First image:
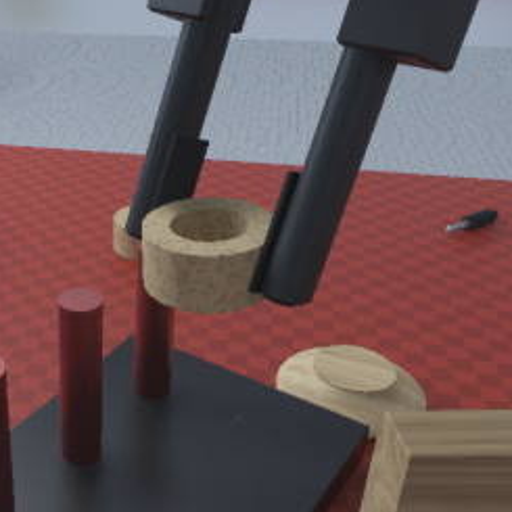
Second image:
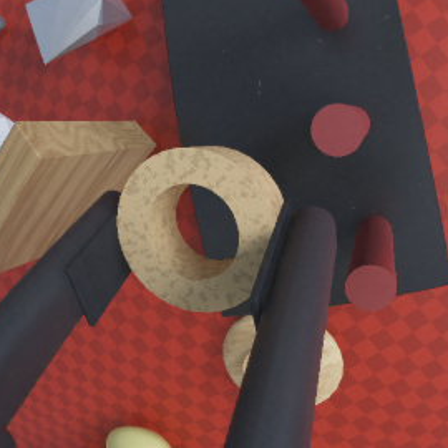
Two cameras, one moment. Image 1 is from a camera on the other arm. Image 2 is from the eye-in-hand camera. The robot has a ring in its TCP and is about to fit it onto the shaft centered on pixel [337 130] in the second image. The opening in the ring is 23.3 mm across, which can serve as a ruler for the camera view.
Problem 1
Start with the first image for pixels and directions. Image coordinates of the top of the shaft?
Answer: (80, 299)
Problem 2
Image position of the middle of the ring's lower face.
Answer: (208, 279)
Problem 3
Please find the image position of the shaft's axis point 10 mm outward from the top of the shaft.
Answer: (80, 272)
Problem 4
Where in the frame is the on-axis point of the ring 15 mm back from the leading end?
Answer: (208, 236)
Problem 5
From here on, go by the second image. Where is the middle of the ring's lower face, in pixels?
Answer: (215, 219)
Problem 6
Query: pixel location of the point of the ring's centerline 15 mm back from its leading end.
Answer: (197, 229)
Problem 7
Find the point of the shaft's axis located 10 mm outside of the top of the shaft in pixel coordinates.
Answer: (333, 131)
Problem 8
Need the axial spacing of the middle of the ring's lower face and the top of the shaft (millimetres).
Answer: 11.6 mm
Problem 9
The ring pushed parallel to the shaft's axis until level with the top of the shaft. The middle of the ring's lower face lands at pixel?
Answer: (228, 210)
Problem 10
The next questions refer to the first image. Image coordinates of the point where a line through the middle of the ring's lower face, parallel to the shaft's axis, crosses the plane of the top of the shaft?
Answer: (205, 311)
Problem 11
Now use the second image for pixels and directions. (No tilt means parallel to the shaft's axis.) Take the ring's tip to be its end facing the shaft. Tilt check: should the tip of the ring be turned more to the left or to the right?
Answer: right
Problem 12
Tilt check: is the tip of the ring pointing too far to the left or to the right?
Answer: left
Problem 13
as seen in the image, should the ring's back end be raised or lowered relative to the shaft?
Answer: it should be lowered.
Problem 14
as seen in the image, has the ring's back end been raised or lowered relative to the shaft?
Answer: it's been raised.
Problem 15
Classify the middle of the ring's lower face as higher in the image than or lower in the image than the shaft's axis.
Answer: lower
